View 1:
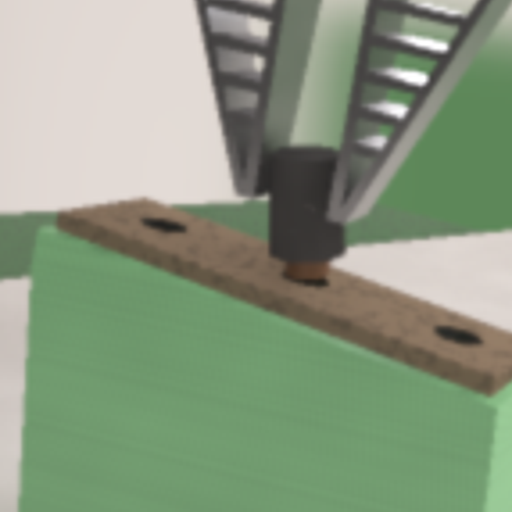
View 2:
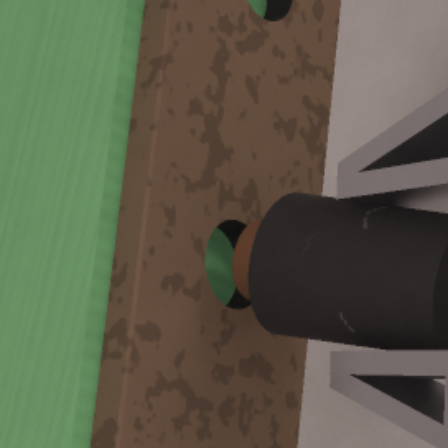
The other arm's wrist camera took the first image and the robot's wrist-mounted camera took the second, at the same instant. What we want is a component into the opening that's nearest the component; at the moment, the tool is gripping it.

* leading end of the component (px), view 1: (307,272)
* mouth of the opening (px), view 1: (305,278)
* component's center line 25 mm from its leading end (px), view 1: (306,171)
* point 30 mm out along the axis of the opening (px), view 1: (334,159)
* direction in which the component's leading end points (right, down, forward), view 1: [-0.04, 0.96, 0.28]
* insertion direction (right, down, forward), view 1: [-0.26, 0.94, 0.21]
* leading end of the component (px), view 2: (255,259)
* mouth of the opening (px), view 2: (235,264)
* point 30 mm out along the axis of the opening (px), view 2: (437,238)
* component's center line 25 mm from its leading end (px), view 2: (429,284)
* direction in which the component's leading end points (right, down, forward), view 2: [-0.75, -0.19, 0.63]
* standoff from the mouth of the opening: 2.0 mm
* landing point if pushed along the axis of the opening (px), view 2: (243,261)
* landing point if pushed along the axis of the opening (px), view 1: (305,280)
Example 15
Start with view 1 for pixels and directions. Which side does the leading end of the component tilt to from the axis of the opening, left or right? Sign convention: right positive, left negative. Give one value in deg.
13
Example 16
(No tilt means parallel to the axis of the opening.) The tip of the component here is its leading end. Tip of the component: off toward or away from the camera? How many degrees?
Away, 3°
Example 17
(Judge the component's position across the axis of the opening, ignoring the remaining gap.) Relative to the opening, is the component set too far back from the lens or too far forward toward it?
Too far forward toward the lens, 1.7 mm.
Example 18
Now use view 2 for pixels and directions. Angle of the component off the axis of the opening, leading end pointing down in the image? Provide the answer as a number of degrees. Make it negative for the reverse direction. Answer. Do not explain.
-13
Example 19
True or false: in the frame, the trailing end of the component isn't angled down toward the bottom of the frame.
False
